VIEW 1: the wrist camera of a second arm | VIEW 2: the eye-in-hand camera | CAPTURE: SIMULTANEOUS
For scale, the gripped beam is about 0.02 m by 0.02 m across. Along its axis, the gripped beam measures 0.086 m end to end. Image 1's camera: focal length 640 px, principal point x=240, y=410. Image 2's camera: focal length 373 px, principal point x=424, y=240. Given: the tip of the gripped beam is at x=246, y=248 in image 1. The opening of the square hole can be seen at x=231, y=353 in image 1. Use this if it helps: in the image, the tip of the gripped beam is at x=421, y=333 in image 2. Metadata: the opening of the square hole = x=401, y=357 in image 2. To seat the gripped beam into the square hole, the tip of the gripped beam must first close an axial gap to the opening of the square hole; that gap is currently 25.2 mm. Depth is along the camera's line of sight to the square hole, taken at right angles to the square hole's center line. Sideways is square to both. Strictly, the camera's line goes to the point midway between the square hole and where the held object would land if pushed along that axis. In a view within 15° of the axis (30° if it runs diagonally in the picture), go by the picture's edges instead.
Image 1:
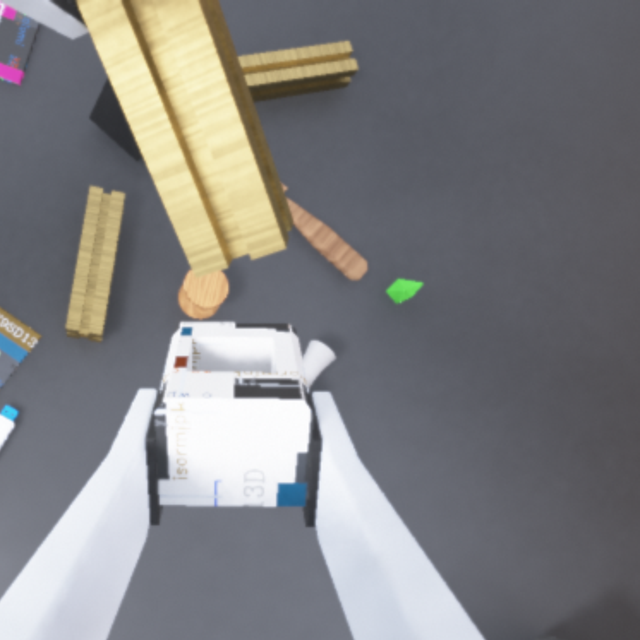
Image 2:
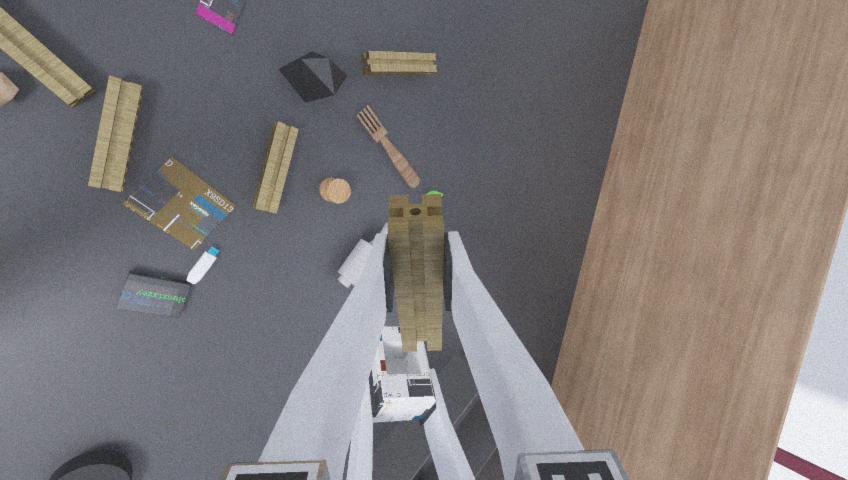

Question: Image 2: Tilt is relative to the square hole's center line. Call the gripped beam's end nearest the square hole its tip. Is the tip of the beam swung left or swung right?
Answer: It's swung right.
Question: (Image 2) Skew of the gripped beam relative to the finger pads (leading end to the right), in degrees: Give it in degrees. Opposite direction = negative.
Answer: 1
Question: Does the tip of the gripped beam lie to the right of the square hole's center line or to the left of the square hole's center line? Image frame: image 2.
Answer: Right
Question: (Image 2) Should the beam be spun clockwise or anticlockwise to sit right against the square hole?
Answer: anticlockwise
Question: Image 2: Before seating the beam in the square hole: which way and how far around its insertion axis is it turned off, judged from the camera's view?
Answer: clockwise 9°
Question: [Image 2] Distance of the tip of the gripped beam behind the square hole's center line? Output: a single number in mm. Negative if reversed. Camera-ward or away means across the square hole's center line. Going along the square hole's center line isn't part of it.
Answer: 1.6
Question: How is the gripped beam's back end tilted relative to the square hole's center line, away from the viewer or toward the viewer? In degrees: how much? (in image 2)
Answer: 14° toward
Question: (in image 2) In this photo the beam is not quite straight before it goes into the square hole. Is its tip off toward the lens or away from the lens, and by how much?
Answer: Away from the lens, 14°
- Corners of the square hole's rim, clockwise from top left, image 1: x=191, y=336, x=272, y=337, x=277, y=372, x=185, y=371
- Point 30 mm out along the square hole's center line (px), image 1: x=233, y=225
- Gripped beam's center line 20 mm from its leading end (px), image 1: x=211, y=157
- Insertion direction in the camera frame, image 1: [-0.02, 0.88, 0.48]
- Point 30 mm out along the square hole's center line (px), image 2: x=419, y=328
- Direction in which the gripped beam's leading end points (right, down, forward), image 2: [0.02, 0.70, 0.71]
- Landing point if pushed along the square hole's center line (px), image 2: x=406, y=357
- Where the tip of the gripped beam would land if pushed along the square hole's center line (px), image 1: x=244, y=354
